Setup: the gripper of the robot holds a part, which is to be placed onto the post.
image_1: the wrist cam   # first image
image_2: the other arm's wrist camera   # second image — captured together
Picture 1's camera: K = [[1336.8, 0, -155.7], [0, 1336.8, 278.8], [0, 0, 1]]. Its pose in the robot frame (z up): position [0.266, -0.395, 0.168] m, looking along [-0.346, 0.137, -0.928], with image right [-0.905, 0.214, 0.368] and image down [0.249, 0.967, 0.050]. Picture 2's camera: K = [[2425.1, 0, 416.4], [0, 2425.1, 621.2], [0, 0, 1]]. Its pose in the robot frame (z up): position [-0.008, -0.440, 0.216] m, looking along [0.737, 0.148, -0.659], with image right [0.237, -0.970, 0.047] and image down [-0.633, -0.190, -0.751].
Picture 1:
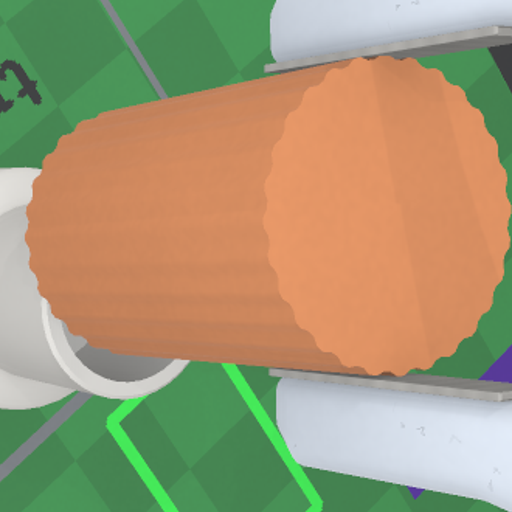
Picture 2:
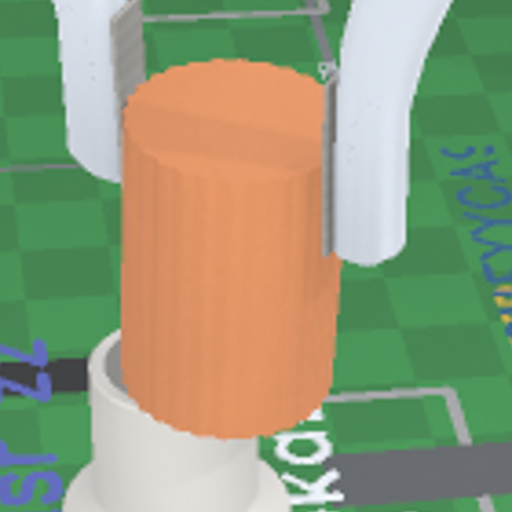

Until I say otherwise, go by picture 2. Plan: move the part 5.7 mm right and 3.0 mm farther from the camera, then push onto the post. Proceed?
Not yet. That move goes the wrong way. Swing the part's back end 2.2 degrees left and 2.3 degrees farther from the camera, pivoting on its leading end. Move the part 5.7 mm left and 3.0 mm farther from the camera. Then slide it straight on.
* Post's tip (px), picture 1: (130, 301)
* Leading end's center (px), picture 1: (132, 232)
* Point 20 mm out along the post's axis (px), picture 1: (272, 317)
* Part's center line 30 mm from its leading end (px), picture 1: (374, 216)
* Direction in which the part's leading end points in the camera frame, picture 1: [-0.38, 0.00, 0.92]
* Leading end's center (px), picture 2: (226, 373)
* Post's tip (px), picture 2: (173, 363)
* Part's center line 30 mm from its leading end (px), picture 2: (237, 134)
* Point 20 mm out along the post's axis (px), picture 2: (170, 204)
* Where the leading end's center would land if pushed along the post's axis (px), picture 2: (226, 379)
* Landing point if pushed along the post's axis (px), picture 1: (127, 232)
